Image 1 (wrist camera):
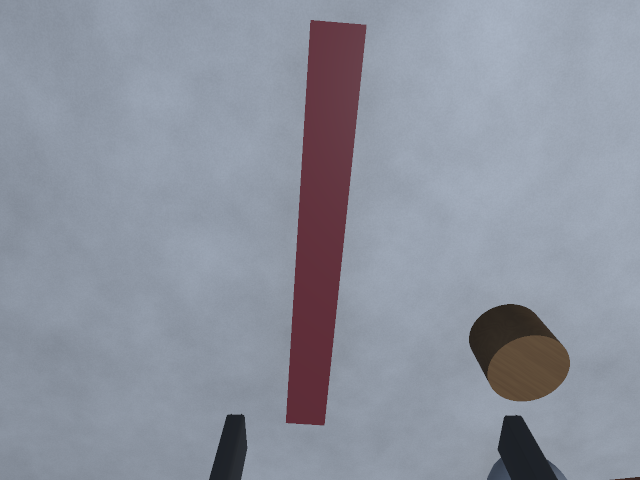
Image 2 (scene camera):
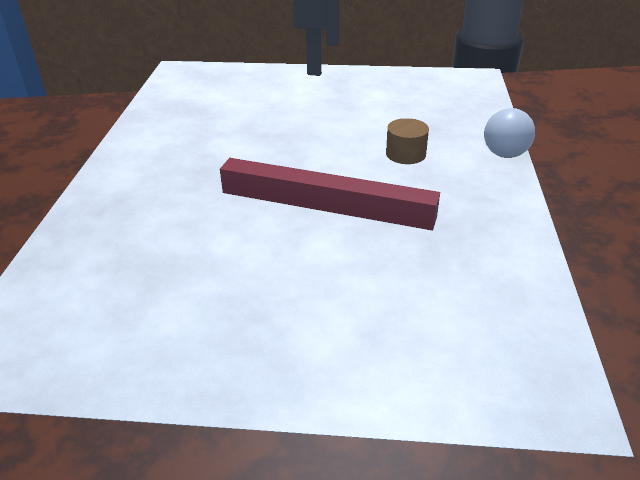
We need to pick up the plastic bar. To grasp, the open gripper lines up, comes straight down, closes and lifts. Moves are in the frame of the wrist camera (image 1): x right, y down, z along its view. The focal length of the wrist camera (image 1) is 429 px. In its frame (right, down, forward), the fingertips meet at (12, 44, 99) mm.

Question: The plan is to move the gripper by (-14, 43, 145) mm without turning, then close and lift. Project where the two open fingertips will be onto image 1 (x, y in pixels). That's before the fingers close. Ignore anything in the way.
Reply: (264, 392) and (366, 392)

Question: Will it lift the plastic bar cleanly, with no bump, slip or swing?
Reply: Yes

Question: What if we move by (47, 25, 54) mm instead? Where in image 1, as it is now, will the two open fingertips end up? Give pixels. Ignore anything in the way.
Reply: (405, 432) and (568, 433)

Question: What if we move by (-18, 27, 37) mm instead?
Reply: (210, 462) and (394, 463)

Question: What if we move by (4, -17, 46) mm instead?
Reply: (282, 319) and (454, 319)

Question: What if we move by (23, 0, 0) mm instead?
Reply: (346, 429) and (599, 430)

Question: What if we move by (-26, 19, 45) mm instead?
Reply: (191, 424) and (364, 425)

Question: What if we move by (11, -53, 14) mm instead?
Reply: (299, 203) and (519, 203)

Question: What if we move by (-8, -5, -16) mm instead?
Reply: (193, 441) and (492, 442)
